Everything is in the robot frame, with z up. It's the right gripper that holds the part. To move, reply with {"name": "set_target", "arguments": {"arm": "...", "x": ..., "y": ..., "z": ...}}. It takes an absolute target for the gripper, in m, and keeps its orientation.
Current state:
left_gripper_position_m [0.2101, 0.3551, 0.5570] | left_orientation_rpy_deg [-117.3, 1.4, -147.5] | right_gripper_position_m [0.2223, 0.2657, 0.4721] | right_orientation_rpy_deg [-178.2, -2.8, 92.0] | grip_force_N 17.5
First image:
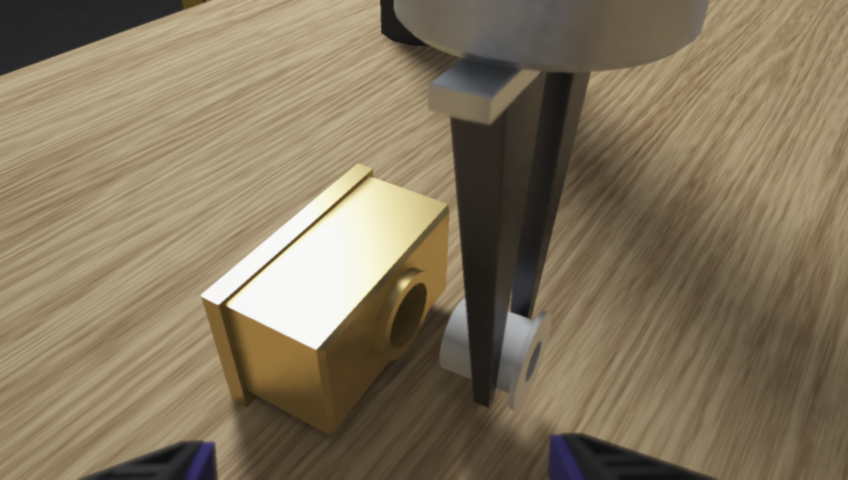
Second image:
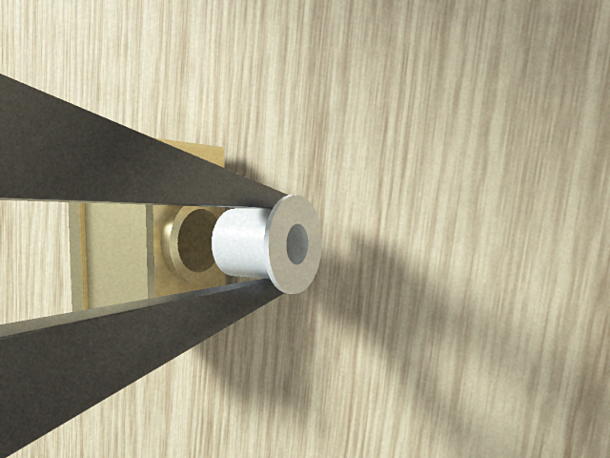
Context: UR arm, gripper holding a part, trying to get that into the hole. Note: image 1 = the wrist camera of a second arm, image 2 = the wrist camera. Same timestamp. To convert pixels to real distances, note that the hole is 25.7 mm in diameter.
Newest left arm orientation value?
[-117.3, 1.4, -147.5]
